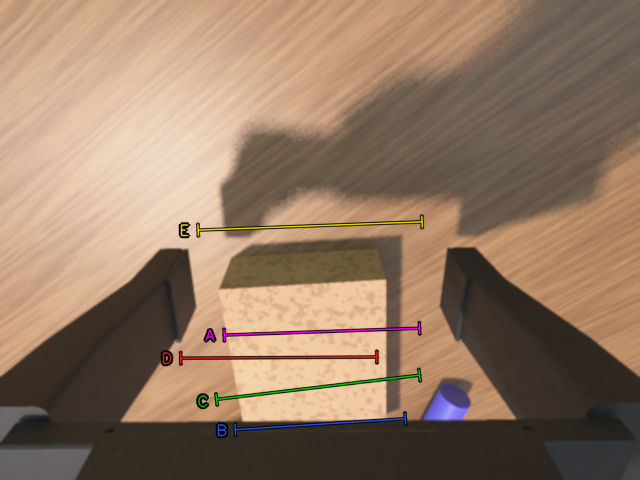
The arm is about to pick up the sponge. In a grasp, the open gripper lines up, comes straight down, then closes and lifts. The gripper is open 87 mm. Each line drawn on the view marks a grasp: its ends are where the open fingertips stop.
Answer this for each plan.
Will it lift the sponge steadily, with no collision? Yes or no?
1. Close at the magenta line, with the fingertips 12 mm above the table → Yes
